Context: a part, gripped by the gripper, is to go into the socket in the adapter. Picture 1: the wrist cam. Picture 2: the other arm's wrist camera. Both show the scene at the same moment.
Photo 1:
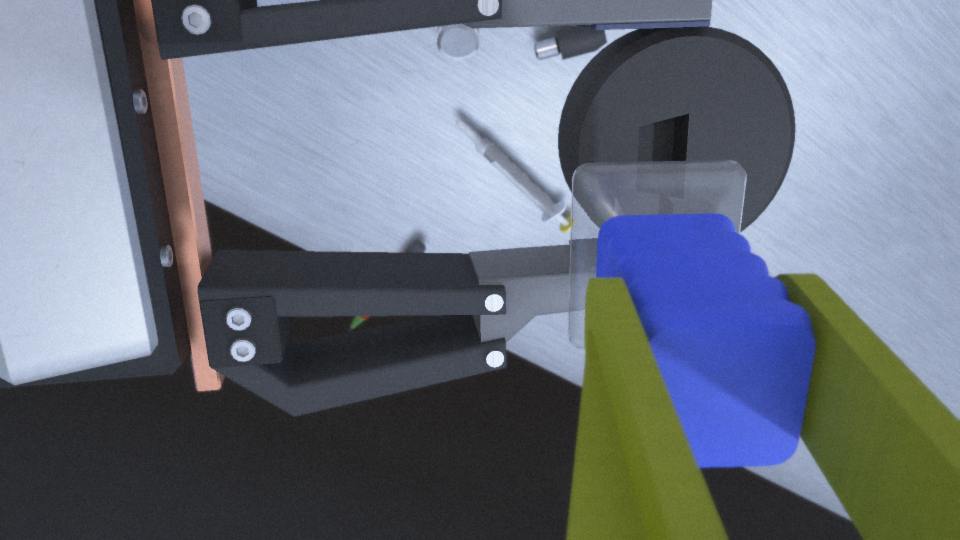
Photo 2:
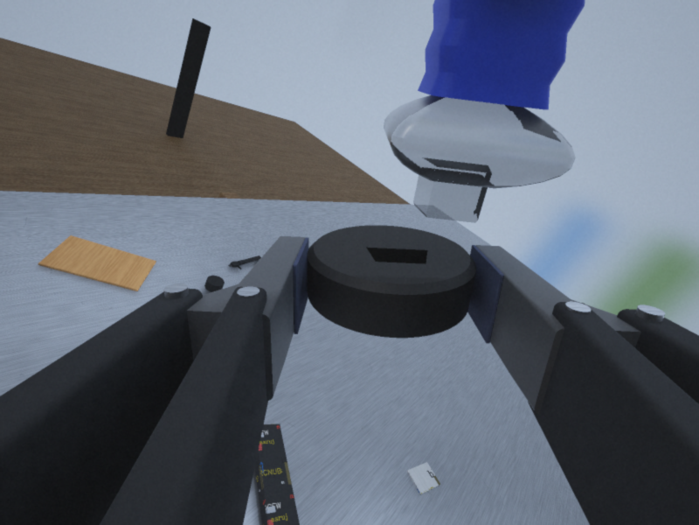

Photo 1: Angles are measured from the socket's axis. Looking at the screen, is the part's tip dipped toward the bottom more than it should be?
No
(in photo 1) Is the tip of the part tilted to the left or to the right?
The tip is tilted to the right.
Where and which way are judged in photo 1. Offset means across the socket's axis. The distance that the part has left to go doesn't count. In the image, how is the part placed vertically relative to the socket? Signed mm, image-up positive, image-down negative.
-10.8 mm
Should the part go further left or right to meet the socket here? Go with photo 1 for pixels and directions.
right
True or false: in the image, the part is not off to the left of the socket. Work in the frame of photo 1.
False
